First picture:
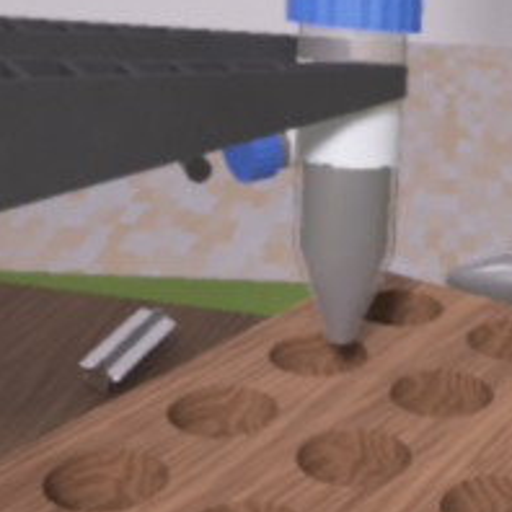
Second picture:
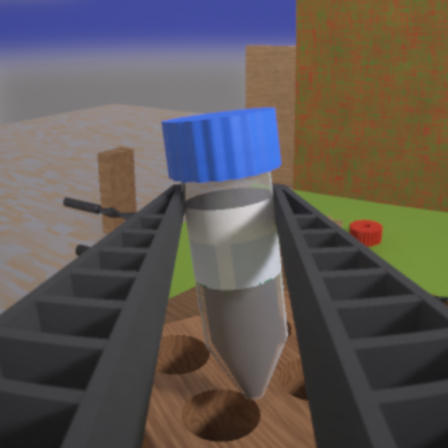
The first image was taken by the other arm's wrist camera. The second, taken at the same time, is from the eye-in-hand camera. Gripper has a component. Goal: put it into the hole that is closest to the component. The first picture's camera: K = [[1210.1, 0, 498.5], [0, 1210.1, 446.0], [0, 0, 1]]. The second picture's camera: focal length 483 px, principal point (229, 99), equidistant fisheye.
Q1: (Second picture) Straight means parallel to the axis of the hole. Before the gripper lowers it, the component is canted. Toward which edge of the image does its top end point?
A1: Left

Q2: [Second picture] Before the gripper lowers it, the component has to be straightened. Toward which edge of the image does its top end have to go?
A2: Right

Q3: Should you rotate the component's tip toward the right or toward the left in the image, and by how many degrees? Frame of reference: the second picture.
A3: Toward the left, 7°

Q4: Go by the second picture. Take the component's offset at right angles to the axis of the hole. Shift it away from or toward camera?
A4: Toward

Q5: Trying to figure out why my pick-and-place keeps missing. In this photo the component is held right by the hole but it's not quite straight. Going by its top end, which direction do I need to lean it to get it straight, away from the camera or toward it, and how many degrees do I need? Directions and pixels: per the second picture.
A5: Toward the camera, 7°

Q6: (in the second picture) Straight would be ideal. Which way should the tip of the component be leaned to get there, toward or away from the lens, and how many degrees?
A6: Away from the lens, 7°

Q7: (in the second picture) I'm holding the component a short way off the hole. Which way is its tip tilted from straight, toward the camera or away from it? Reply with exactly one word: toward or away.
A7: toward

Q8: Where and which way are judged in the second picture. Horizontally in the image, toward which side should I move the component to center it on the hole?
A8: The left.

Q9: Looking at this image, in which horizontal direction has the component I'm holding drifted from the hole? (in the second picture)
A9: To the right.
